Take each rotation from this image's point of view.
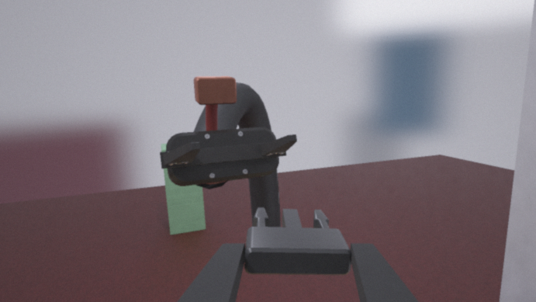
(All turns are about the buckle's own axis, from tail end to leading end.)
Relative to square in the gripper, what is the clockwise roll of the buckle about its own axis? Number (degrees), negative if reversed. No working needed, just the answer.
4

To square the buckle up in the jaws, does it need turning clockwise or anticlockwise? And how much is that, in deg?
4° anticlockwise
